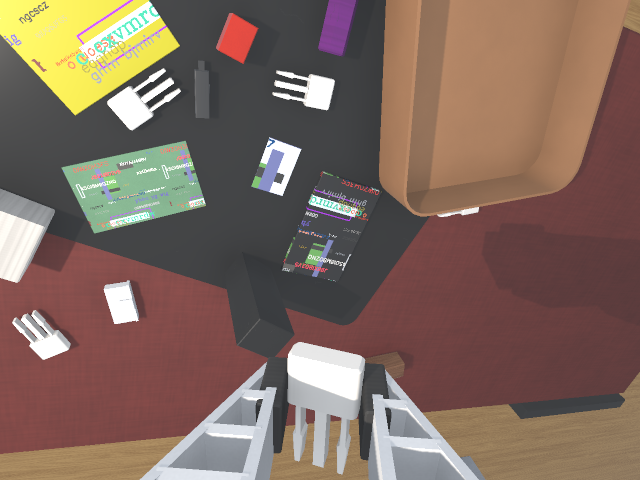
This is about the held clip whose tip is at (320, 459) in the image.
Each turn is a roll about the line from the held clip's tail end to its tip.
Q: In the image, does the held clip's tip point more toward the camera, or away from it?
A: away

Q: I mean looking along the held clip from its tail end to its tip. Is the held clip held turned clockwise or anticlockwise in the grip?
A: clockwise

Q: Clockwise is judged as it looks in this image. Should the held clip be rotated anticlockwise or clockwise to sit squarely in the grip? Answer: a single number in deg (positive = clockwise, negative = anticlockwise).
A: -14

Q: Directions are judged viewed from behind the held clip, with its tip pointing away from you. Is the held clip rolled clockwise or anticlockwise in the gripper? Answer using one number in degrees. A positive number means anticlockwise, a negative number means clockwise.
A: -14

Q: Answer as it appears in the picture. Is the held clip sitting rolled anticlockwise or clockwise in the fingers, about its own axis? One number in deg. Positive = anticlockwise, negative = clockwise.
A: -14
